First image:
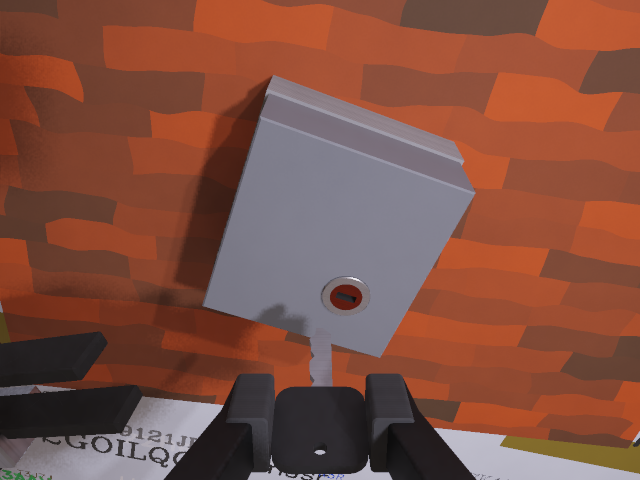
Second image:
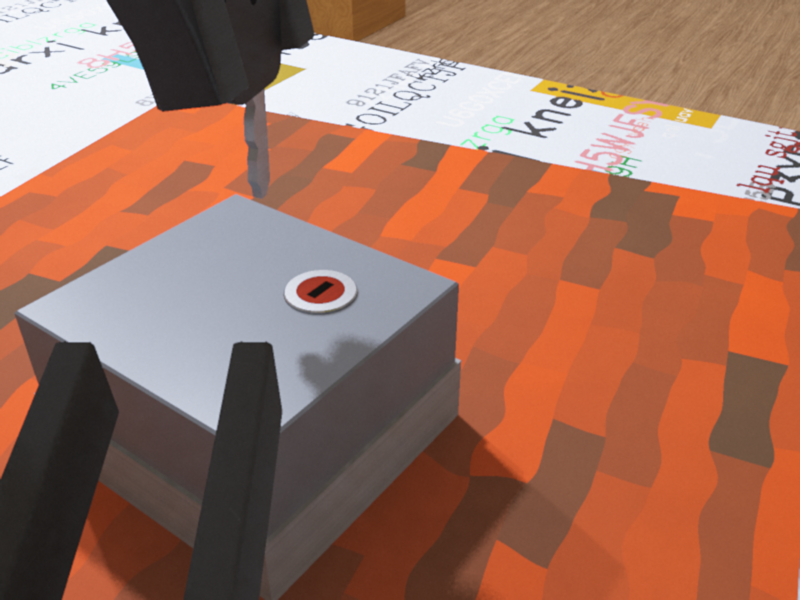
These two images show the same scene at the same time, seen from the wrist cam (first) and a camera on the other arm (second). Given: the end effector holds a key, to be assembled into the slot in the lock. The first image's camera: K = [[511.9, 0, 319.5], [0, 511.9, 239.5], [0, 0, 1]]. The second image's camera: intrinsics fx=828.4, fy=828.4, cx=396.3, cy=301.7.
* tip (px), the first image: (319, 330)
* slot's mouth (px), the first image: (346, 297)
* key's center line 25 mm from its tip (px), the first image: (319, 384)
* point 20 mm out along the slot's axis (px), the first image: (346, 328)
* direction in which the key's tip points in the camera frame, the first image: [0.00, -0.54, 0.84]
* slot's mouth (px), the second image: (320, 289)
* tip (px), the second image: (259, 196)
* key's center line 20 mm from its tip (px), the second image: (254, 121)
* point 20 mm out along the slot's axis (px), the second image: (316, 229)
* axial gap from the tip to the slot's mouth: 3.40 cm
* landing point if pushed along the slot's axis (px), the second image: (271, 303)
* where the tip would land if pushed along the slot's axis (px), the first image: (322, 276)

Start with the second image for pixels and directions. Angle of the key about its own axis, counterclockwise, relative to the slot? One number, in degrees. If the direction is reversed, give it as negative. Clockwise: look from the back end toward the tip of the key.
+20

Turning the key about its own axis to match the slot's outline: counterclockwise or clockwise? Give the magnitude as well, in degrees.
clockwise, 20 degrees

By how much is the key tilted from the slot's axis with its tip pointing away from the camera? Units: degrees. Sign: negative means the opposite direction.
-1

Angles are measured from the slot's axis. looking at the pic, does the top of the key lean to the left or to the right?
right

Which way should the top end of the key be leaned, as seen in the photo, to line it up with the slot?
Left

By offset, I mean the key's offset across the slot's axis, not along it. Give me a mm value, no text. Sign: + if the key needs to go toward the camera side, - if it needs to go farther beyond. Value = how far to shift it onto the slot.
-4.8

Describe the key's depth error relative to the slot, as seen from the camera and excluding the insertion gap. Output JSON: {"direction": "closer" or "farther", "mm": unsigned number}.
{"direction": "closer", "mm": 4.8}

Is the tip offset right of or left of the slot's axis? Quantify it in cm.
left, 1.41 cm

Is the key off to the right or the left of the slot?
It's off to the left.
